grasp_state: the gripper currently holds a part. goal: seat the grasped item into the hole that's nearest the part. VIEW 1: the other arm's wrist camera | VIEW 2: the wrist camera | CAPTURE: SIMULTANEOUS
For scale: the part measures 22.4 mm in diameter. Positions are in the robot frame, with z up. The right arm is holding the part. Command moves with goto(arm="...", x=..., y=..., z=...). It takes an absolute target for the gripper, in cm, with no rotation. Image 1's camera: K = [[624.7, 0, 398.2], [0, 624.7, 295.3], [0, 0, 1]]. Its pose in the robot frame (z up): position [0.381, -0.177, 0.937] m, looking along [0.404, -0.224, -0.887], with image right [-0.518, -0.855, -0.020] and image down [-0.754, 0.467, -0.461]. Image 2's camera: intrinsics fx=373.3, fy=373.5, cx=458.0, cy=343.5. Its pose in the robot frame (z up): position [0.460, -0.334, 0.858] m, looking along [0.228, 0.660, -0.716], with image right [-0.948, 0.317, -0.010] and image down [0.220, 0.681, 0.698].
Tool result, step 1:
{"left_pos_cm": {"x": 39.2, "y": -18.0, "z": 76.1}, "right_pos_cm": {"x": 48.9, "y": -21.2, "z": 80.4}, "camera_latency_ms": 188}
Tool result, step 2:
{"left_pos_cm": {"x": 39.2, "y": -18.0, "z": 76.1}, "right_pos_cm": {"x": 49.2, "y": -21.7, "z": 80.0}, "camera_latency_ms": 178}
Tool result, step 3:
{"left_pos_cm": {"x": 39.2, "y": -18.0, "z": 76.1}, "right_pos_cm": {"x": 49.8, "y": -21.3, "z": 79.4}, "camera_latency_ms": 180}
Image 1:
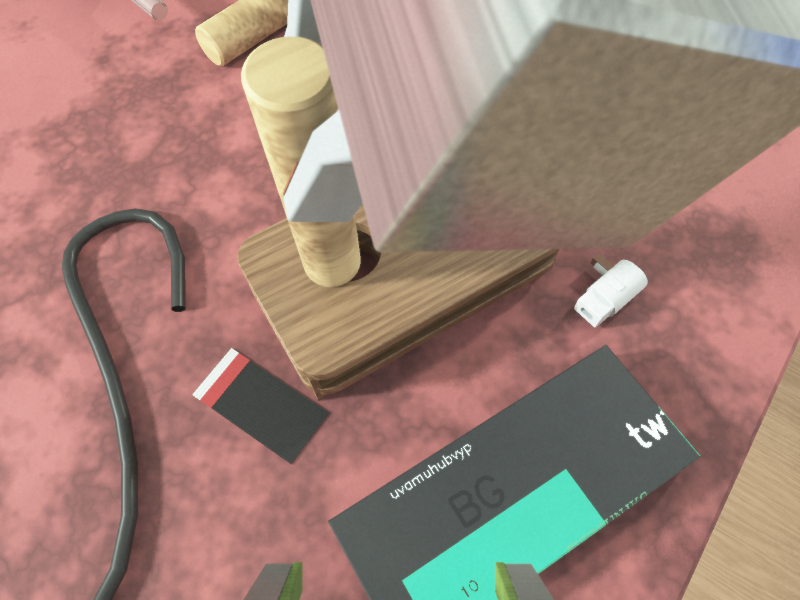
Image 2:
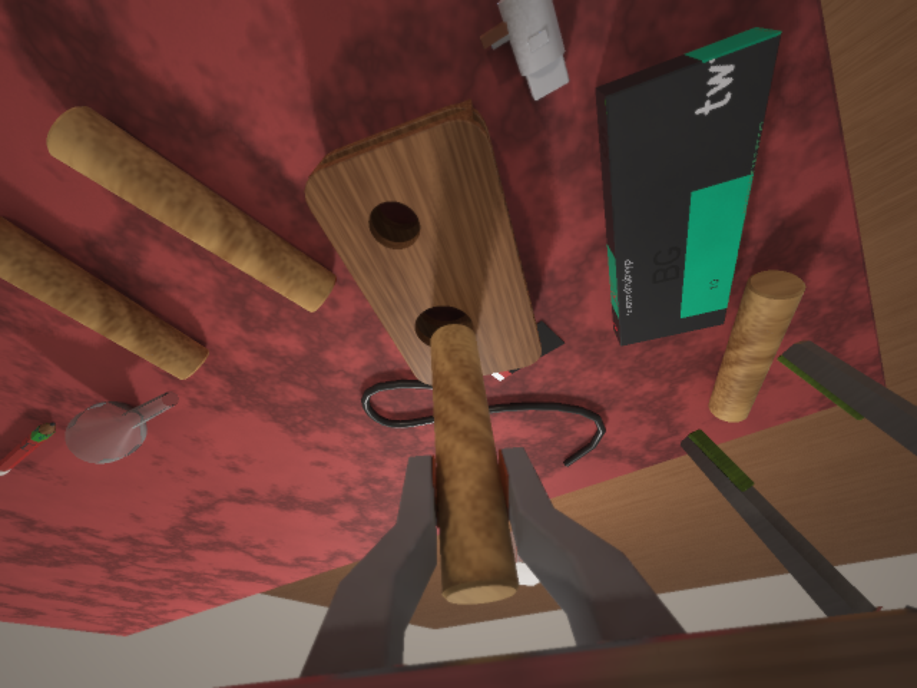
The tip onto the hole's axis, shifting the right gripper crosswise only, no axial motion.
goto(arm="right", x=50.0, y=-22.0, z=79.4)
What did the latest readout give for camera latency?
180 ms
